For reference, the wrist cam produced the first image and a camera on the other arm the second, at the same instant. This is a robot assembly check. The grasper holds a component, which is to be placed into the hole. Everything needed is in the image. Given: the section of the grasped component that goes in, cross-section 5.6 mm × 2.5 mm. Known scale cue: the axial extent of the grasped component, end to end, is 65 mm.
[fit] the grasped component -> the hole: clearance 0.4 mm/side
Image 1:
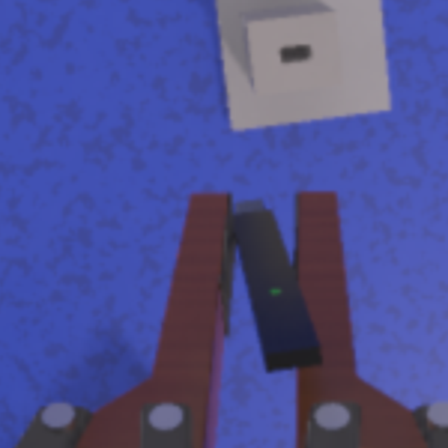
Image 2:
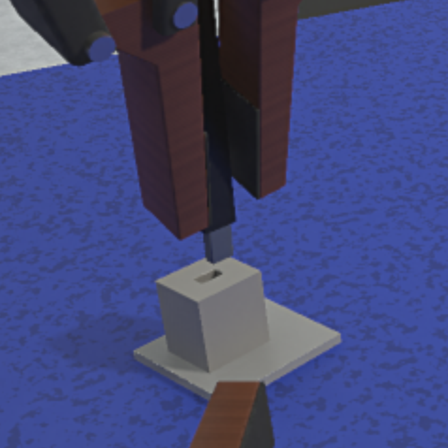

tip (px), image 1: [249, 206]
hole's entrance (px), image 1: [295, 53]
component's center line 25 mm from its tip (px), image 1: [262, 252]
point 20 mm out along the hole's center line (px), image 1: [307, 68]
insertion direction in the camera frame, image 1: [-0.14, -0.23, 0.96]
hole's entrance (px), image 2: [208, 275]
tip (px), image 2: [220, 257]
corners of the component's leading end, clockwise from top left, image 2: [205, 260], [226, 251], [234, 255], [213, 264]
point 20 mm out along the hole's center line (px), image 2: [196, 198]
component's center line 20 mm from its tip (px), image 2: [210, 169]
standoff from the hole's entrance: 19.3 mm
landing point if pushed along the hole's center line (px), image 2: [231, 336]
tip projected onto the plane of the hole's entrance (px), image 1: [242, 180]
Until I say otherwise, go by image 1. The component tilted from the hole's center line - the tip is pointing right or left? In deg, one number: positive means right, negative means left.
-1
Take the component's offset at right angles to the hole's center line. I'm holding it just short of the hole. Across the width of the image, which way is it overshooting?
To the left.
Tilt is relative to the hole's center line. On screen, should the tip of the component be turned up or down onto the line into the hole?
down
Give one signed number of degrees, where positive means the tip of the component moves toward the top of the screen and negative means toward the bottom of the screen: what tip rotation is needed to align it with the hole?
-2
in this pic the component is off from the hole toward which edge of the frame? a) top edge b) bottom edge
b
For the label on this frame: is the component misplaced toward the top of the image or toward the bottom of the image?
Bottom
